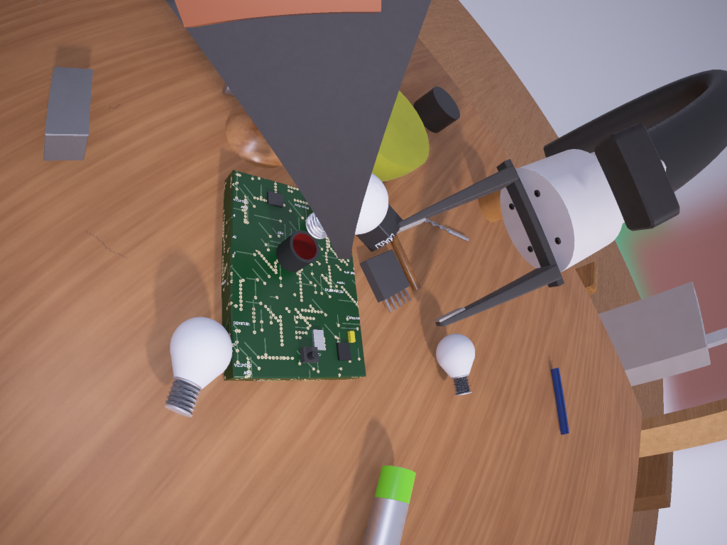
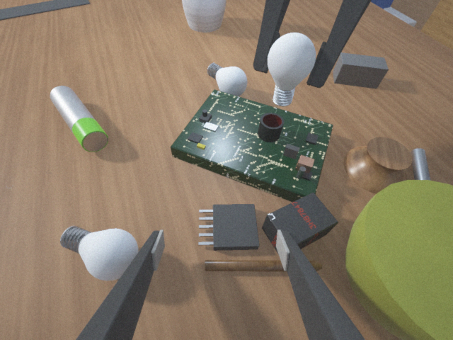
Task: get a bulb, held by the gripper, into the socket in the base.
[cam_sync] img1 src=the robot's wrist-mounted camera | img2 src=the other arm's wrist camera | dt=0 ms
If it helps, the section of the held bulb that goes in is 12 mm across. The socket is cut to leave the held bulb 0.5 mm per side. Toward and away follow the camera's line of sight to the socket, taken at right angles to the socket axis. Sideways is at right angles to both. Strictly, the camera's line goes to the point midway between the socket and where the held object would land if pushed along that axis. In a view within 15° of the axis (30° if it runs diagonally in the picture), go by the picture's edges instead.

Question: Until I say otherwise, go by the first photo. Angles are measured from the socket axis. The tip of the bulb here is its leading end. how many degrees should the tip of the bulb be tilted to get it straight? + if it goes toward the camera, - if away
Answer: +2.2°

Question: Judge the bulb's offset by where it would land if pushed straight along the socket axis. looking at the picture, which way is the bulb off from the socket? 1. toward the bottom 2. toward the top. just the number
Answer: 2

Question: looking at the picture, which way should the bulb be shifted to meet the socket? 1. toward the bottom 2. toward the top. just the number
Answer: 1

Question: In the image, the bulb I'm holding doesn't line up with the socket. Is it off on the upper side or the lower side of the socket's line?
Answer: upper

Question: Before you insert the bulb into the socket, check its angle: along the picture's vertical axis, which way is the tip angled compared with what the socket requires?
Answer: Up
